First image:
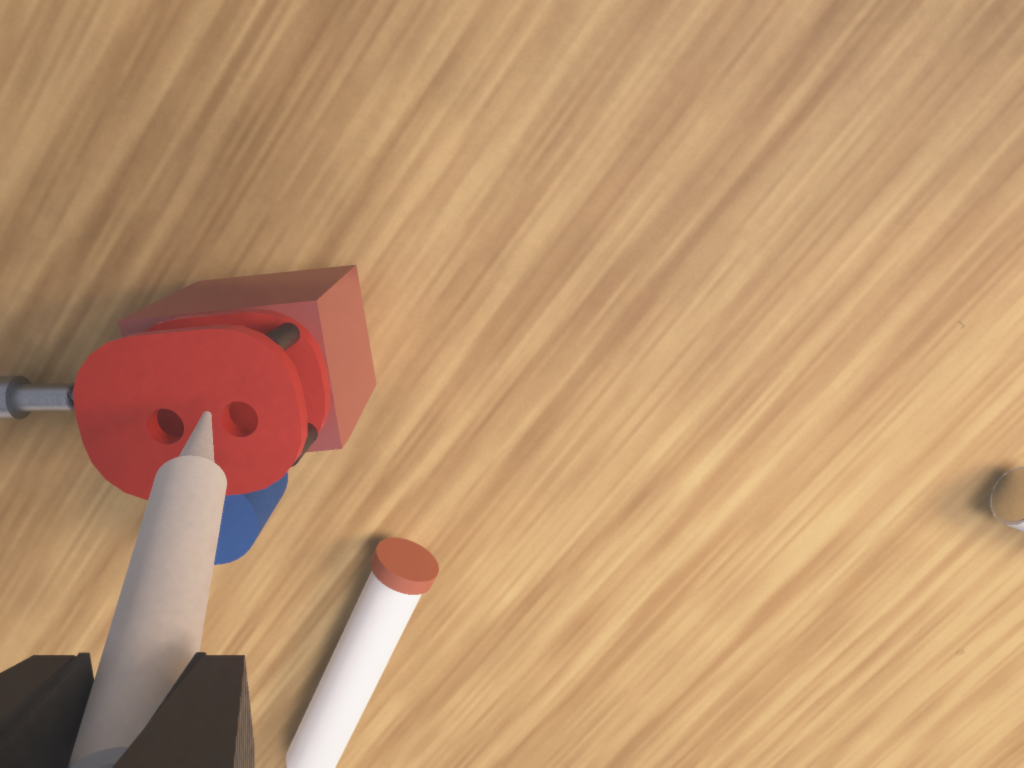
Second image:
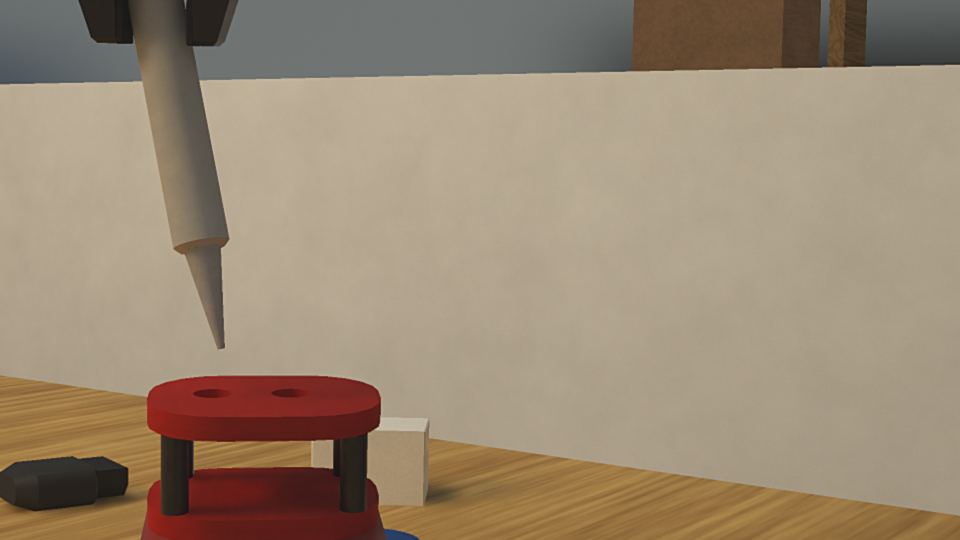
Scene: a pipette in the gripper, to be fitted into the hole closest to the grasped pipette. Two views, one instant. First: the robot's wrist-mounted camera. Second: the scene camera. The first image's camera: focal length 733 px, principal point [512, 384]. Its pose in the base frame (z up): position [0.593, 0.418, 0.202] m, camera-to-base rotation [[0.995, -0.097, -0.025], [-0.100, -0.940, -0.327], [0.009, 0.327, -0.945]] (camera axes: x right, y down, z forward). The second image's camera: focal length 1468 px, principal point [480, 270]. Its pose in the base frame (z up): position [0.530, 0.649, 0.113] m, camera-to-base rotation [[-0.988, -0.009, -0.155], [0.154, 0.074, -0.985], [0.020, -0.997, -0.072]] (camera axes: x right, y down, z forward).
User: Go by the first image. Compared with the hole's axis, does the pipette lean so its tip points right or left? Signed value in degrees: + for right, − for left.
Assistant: -13
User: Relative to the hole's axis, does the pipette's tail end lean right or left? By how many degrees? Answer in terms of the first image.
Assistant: 13 degrees right
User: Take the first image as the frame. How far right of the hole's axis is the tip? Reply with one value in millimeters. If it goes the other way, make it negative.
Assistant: -2
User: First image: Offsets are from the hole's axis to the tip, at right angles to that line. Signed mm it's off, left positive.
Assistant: 2 mm
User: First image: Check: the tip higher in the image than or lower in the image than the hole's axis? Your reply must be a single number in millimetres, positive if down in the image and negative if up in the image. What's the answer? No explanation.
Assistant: -4
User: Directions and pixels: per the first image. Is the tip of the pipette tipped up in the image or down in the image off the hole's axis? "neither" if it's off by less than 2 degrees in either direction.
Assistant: up
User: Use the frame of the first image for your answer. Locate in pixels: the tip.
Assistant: [207, 414]
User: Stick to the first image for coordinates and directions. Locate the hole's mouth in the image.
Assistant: [239, 419]
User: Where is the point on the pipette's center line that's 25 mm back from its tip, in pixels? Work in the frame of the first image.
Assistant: [186, 503]
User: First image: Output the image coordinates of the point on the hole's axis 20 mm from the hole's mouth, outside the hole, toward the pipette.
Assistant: [196, 455]
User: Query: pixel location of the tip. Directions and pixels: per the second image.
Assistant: [221, 348]
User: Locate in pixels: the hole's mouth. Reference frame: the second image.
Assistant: [212, 393]
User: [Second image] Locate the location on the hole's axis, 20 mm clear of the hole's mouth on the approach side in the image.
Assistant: [213, 288]
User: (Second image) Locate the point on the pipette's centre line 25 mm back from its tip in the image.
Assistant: [196, 217]
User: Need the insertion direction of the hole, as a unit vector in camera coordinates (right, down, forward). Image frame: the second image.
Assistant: [-0.03, 0.99, 0.15]
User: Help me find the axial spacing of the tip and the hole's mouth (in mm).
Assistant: 9
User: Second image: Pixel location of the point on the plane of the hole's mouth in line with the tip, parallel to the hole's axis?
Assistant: [220, 398]
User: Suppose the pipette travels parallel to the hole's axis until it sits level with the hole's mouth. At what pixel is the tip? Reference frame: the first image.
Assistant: [226, 399]
